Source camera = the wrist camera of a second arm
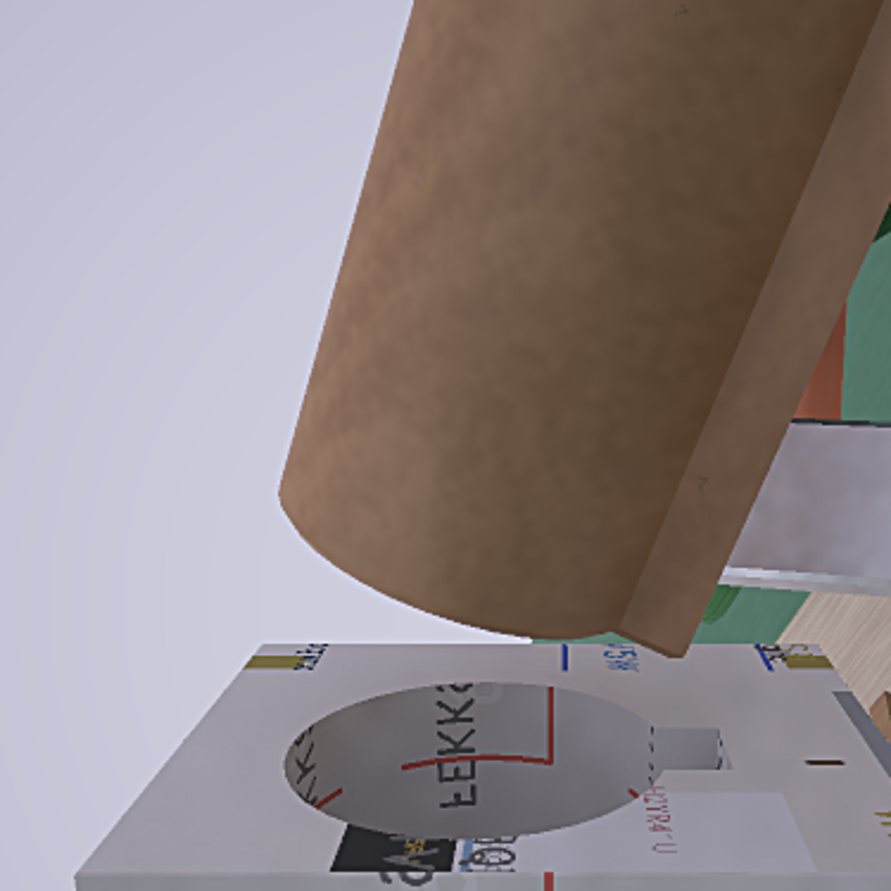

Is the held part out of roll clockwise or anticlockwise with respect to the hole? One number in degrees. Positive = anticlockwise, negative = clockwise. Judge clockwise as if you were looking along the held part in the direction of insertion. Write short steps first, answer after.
Across its tip, its midline runs from [281, 469] to [648, 633]
Matched to the hole, that would run from [262, 480] to [651, 615]
So it's rolled about 14° clockwise
Answer: -14
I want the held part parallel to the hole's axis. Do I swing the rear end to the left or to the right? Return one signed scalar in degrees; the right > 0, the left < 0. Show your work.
Tip at [461, 549]
50 mm back along its center line: [631, 65]
If it were straight, that would be at [448, 38]
The difference has a component of 177.7 px to the right
At about 10.7 px/mm, that's 177.7 / 10.7 = 16.6 mm
Its rear end leans asin(16.6 / 50) = 19° that way, so its tip points to the left
Answer: -19
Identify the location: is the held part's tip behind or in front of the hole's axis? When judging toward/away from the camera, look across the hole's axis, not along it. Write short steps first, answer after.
Tip at [461, 549], hole at [477, 748]
Gap along the axis ≈ 20.6 mm
Pushed straight in, it lands at [465, 727]
Its miss has a component of 21.1 px away from the viewer
Scale that way ≈ 3.58 px/mm
Offset = 21.1 / 3.58 = 5.9 mm
Answer: Behind
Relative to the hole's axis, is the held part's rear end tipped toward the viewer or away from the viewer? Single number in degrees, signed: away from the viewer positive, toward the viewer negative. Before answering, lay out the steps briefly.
If it were straight, the held part would be seen about 77° from end-on
It's seen about 70° from end-on
Its rear end leans 77 - 70 = 7° toward the viewer, so its tip points away from the viewer
Answer: -7
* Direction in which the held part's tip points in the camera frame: [-0.34, 0.87, 0.36]
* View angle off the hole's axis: 66 degrees
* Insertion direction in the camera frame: [0.00, 0.96, 0.28]
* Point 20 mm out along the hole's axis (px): [473, 568]
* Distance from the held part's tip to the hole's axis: 6.0 mm
